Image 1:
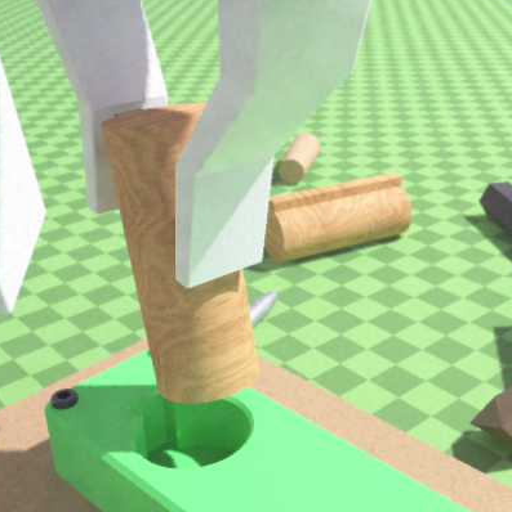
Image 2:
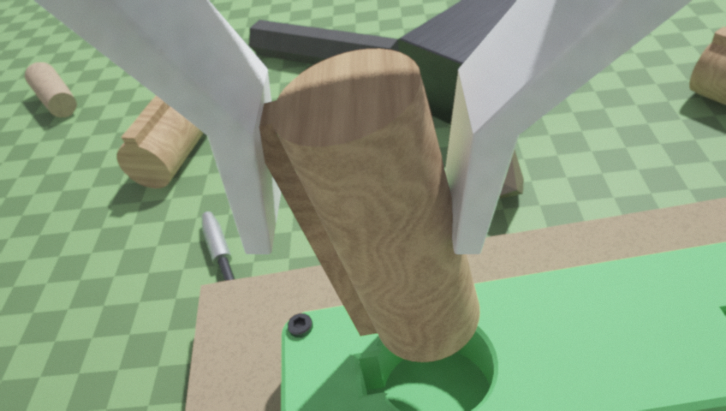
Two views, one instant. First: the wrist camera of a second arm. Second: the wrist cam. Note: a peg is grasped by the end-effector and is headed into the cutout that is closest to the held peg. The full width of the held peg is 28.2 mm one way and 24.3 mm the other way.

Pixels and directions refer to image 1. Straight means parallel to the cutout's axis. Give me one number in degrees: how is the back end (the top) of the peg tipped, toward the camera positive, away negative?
-7°
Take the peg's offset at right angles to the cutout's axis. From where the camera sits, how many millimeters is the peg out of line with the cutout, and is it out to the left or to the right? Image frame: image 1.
5.0 mm, to the right
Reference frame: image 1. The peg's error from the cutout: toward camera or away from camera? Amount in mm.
Away from camera, 3.7 mm.
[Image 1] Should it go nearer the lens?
Yes
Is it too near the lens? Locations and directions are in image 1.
No
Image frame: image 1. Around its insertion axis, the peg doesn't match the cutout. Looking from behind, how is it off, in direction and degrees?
Clockwise by 6°
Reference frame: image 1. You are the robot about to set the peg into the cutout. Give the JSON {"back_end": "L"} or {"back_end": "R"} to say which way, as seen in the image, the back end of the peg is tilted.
{"back_end": "L"}
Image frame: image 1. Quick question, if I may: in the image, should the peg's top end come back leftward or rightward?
It should come back 5° rightward.
